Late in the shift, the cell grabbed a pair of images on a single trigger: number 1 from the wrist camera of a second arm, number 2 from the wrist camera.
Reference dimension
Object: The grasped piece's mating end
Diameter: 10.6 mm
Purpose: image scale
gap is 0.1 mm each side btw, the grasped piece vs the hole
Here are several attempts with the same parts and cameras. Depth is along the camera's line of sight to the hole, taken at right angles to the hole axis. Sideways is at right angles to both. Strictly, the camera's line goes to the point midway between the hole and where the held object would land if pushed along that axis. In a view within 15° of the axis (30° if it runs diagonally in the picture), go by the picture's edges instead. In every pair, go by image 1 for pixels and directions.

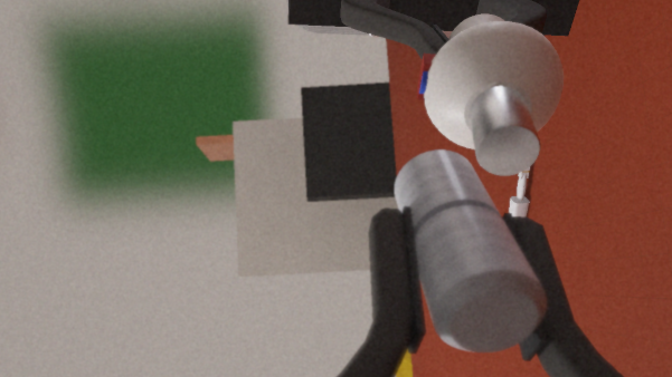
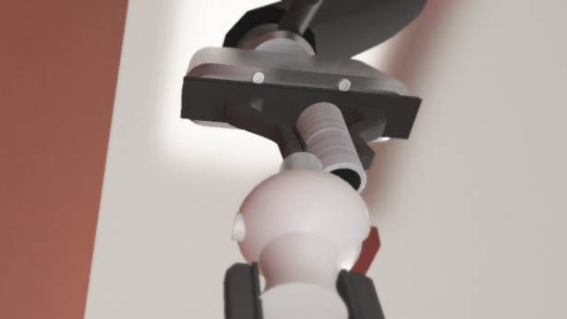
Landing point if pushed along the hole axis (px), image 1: x=512, y=158
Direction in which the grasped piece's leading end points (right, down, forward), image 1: [-0.17, 0.60, -0.78]

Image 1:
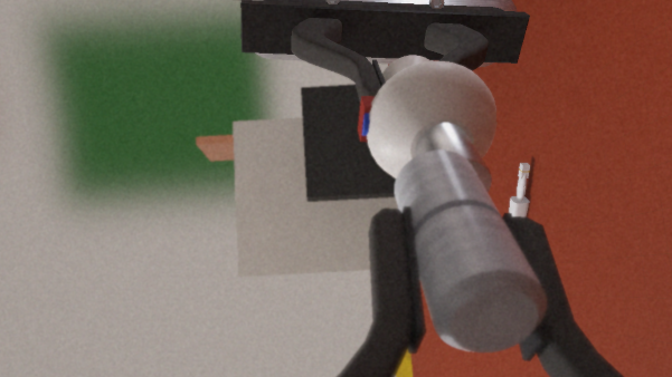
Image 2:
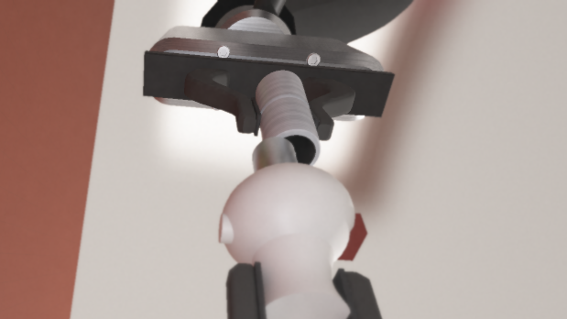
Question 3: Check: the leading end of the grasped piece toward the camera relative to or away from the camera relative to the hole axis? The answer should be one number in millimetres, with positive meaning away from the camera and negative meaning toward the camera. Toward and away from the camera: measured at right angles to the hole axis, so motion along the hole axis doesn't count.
+3
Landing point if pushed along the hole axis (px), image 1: x=462, y=186
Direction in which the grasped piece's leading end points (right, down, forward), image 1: [0.01, 0.55, -0.84]

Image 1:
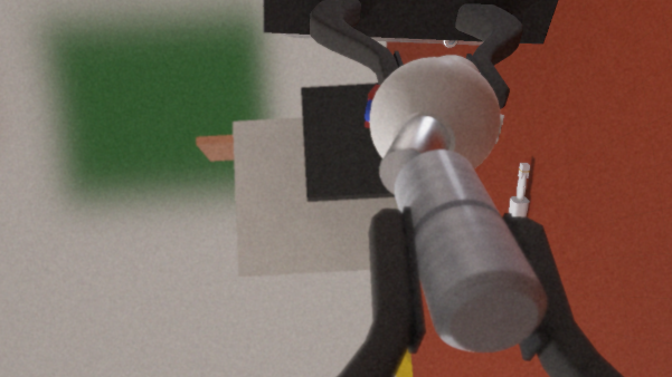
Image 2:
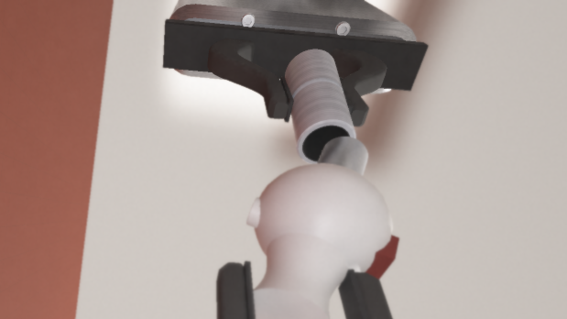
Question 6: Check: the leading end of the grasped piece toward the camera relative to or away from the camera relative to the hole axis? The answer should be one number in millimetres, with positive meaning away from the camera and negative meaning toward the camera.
-2
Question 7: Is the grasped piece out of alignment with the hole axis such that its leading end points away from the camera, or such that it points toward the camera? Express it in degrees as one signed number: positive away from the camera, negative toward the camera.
-10.3
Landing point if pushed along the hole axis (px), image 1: x=410, y=183
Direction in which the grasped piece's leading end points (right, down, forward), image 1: [-0.37, 0.50, -0.78]

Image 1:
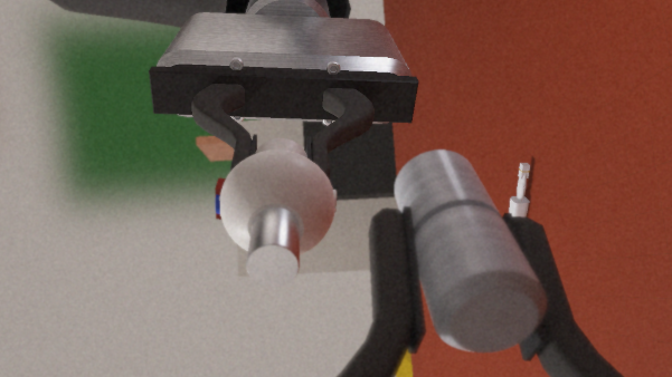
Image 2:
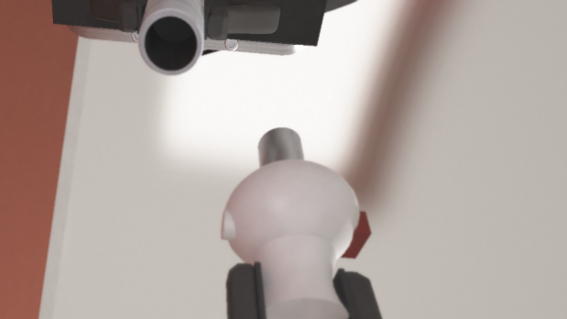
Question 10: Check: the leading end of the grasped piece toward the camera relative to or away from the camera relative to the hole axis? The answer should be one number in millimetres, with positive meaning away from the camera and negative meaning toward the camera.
+15
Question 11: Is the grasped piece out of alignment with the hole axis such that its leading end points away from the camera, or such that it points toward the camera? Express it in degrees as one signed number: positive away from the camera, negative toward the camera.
-4.6
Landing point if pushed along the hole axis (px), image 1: x=272, y=272
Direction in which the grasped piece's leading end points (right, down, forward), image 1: [0.00, 0.48, -0.88]

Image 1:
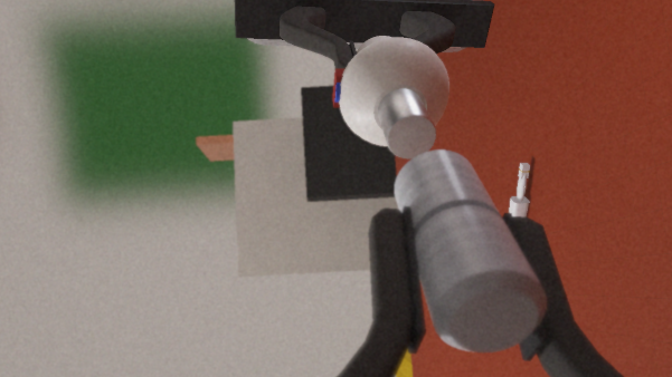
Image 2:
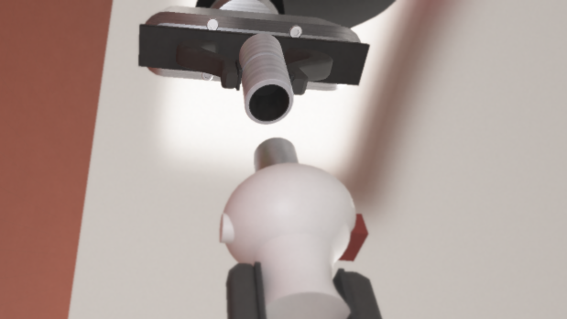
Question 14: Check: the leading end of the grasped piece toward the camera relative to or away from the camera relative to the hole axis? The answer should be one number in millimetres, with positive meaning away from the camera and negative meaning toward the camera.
+2
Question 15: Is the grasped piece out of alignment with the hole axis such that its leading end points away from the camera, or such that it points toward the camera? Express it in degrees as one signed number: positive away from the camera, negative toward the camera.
0.0
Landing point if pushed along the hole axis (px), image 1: x=435, y=192
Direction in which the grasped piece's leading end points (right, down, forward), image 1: [0.01, 0.55, -0.84]
